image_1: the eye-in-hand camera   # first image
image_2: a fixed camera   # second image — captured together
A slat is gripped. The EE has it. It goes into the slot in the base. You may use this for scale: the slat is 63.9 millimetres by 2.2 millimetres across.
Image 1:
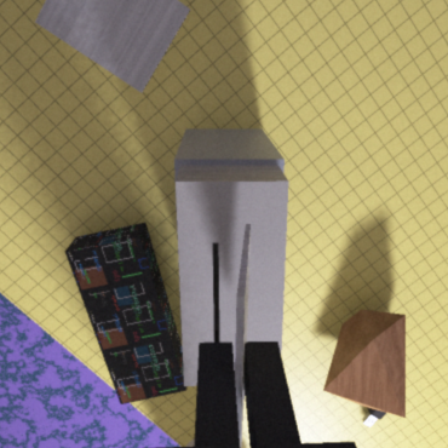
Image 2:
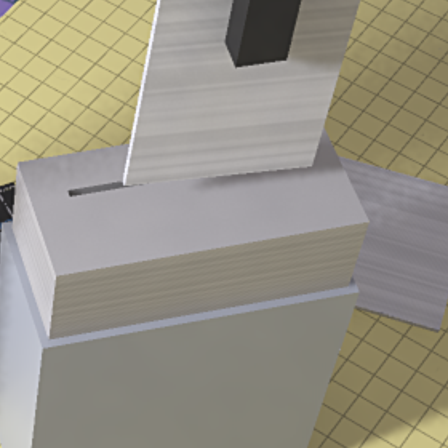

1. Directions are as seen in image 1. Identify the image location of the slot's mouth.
(216, 305)
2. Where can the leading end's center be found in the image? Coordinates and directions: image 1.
(246, 293)
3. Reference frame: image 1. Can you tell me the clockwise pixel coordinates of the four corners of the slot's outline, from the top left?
(212, 242), (218, 242), (220, 363), (214, 363)
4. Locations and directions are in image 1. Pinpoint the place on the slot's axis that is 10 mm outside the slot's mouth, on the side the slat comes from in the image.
(216, 316)
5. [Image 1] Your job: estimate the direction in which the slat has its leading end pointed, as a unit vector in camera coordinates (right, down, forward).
[0.01, -0.28, 0.96]
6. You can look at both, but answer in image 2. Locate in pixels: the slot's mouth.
(161, 177)
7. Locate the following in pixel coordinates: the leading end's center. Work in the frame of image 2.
(217, 174)
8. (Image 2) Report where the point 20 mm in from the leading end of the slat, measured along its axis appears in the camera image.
(229, 128)
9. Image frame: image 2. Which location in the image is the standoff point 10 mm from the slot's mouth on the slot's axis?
(165, 158)
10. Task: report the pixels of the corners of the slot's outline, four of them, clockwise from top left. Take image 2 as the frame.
(67, 190), (252, 159), (255, 165), (69, 196)
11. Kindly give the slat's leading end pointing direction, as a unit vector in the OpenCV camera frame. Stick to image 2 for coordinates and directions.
[-0.04, 0.69, 0.72]
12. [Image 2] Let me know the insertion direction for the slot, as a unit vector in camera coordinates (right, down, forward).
[0.01, 0.61, 0.79]
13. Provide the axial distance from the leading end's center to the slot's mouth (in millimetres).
13.8
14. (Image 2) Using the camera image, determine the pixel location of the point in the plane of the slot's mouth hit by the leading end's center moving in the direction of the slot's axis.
(212, 201)
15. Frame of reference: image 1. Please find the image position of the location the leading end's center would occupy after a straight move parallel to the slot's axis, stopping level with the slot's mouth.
(244, 280)
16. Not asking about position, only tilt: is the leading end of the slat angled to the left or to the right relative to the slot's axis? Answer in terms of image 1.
right
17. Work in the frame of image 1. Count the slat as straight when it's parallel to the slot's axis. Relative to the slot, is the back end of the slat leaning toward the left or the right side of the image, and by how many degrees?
Toward the left side, 5 degrees
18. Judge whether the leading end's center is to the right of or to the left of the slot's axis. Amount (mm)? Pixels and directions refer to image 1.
14.1 mm right
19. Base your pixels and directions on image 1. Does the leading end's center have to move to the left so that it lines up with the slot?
yes
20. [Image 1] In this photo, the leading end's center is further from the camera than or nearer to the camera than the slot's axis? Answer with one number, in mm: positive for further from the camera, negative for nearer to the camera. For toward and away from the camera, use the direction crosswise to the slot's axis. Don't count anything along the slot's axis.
-12.3
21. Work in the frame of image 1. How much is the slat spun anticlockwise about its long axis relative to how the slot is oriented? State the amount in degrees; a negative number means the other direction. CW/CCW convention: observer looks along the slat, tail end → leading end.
-1
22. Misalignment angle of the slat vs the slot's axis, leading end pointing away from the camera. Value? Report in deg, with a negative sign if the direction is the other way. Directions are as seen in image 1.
4
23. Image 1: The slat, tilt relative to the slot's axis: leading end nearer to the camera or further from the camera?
further
